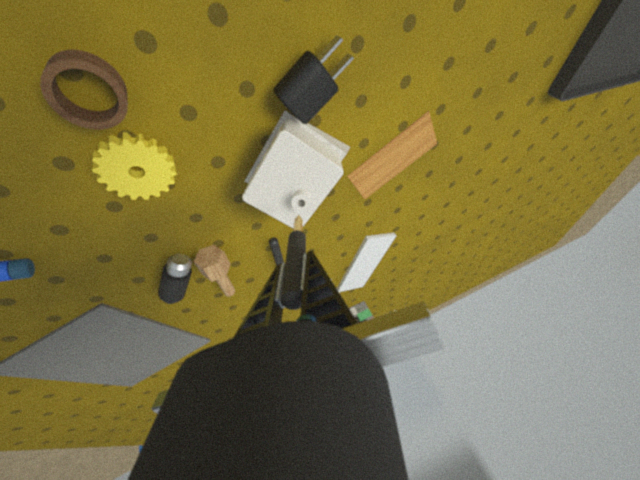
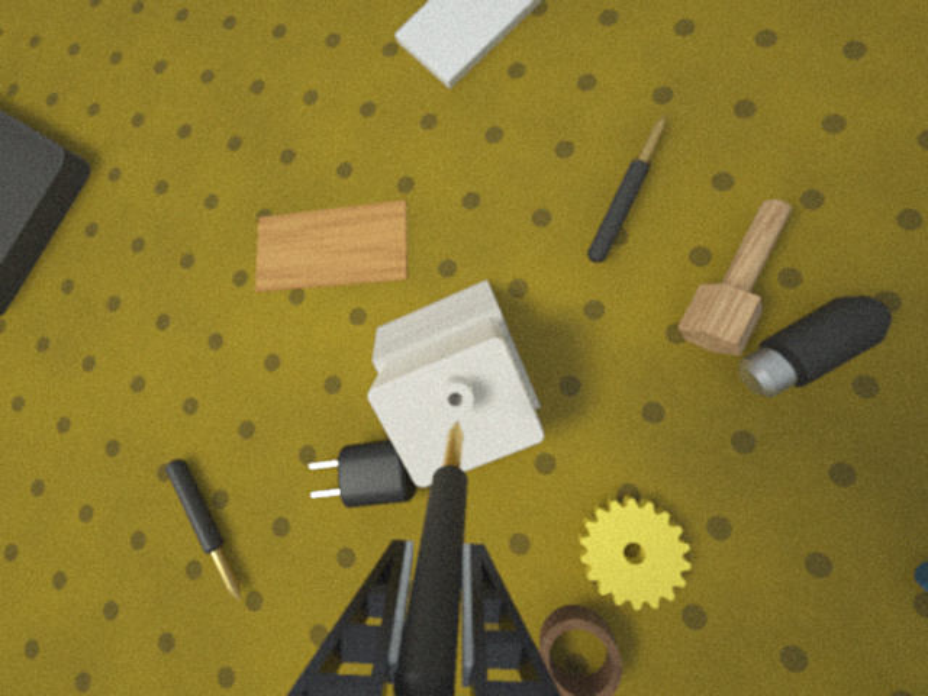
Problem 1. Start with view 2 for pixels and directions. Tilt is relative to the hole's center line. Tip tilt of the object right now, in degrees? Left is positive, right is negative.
-3°
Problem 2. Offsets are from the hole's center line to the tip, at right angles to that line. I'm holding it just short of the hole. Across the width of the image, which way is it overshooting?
To the right.
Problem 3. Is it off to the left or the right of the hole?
right
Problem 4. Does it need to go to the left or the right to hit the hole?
left
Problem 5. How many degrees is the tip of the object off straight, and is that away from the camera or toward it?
4°, toward the camera
